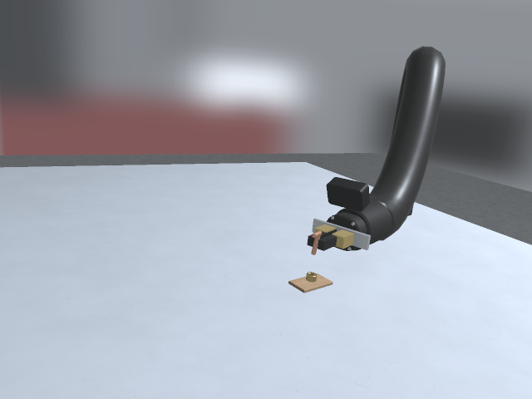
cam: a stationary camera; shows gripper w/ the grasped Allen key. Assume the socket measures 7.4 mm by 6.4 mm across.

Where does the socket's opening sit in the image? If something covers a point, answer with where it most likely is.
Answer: [311, 274]

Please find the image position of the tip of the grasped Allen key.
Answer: [313, 254]

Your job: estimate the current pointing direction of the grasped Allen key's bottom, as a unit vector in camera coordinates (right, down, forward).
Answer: [-0.18, 0.91, 0.38]

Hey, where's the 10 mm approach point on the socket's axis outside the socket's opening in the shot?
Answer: [312, 267]

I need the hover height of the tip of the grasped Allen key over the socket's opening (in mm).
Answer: 32.2 mm

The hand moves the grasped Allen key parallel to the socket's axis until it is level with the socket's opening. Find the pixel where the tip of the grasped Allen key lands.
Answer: [310, 275]

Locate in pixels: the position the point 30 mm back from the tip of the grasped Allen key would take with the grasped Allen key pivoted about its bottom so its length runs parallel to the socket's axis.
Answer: [315, 233]

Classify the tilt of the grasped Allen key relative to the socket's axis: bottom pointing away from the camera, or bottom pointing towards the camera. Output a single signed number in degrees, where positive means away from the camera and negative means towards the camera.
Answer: 7

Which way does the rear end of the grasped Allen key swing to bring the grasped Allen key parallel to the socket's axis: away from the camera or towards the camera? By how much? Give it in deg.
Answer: Away, 7°

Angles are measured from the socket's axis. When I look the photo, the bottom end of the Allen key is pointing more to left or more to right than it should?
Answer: left

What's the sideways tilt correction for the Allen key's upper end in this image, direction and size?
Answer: Left, 7°

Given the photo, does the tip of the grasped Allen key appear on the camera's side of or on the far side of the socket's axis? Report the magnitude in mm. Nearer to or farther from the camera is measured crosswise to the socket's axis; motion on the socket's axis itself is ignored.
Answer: Unclear from this view: somewhere between 13.0 mm to the camera's side and 1.0 mm to the far side. I'd look again from closer, or from another side.
